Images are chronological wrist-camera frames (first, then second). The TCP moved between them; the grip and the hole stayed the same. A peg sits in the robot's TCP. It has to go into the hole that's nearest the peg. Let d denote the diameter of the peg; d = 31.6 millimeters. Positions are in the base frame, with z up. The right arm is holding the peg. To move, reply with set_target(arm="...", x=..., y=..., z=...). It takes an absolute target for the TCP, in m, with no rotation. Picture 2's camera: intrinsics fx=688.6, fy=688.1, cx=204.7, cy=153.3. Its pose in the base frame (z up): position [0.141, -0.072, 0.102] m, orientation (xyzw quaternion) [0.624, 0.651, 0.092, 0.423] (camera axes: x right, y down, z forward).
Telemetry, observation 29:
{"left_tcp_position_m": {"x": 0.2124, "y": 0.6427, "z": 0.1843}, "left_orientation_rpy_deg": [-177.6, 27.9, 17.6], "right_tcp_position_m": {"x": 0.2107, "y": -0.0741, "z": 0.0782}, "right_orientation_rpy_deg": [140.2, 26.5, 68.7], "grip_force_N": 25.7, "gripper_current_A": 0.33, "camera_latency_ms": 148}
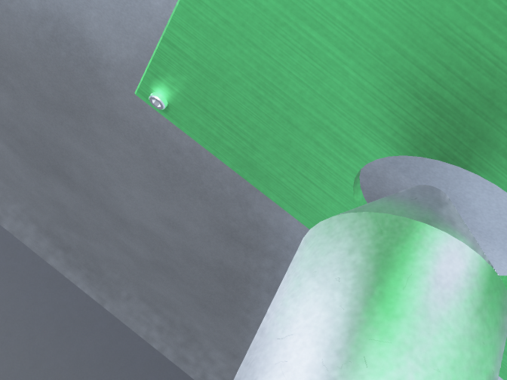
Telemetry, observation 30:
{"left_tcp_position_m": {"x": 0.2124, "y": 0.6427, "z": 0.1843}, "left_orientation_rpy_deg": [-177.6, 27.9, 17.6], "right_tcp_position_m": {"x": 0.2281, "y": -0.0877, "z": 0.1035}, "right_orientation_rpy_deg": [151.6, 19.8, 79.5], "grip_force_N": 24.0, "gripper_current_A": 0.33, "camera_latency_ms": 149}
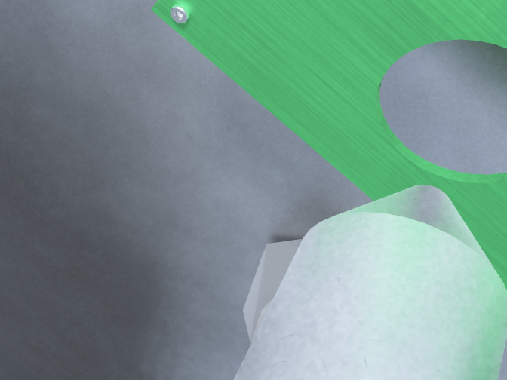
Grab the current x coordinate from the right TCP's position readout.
0.2281 m

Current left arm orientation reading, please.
[-177.6, 27.9, 17.6]

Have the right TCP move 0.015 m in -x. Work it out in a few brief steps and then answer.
Now at {"x": 0.2281, "y": -0.0877, "z": 0.1035}
Move by {"x": -0.0150, "y": 0.0000, "z": 0.0000}
x: 0.2281 - 0.0150 = 0.2131
y: -0.0877 + 0.0000 = -0.0877
z: 0.1035 + 0.0000 = 0.1035
Answer: set_target(arm="right", x=0.2131, y=-0.0877, z=0.1035)

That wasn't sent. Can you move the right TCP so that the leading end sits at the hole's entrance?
set_target(arm="right", x=0.2292, y=-0.0863, z=0.0786)
